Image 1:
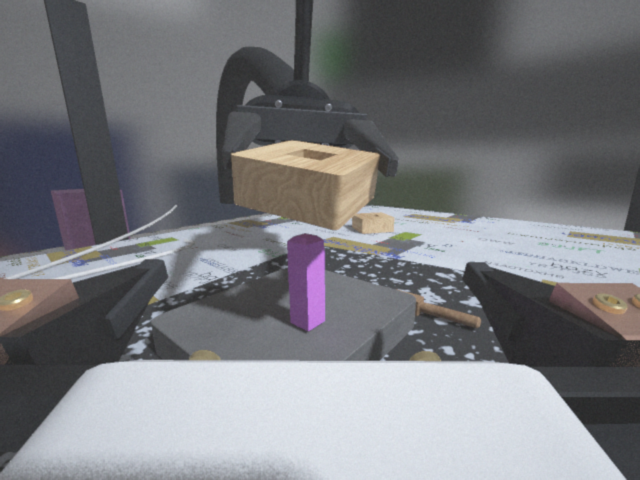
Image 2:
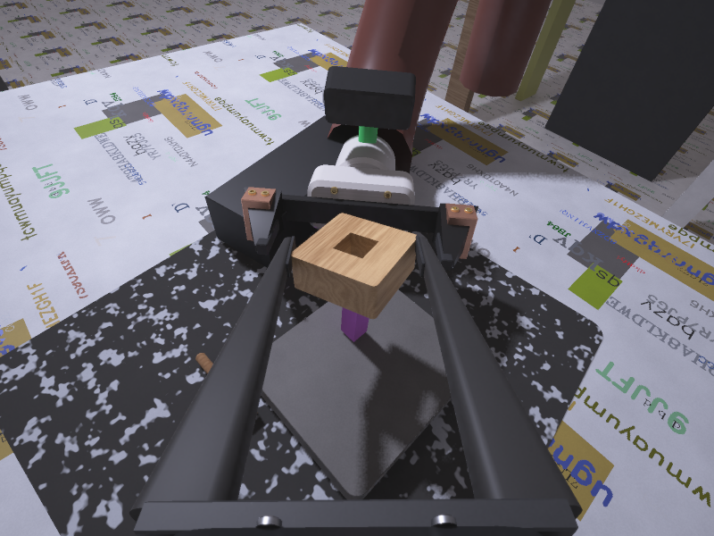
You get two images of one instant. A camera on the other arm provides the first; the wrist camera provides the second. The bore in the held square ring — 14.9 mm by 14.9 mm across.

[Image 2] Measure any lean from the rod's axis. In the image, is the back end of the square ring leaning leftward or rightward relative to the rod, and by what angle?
Leftward, 5°
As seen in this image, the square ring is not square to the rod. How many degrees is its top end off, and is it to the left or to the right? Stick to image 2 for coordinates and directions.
5 degrees, to the left
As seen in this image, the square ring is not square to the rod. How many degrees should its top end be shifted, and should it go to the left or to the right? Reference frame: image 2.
5 degrees, to the right
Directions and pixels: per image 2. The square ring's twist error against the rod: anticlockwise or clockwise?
The twist error is anticlockwise.
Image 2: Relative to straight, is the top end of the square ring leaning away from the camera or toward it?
It leans 12 degrees away from the camera.
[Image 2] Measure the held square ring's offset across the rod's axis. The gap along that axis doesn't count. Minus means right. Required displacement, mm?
-1.8 mm
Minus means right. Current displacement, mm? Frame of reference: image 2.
1.8 mm
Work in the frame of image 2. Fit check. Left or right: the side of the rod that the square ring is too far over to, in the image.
Left
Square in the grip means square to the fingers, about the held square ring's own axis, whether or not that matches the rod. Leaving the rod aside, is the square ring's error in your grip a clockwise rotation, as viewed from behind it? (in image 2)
Yes
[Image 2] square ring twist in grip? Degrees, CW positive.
+31°
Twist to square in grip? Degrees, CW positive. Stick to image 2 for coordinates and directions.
-31°
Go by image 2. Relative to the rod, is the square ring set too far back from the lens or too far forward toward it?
Too far forward toward the lens, 2.2 mm.
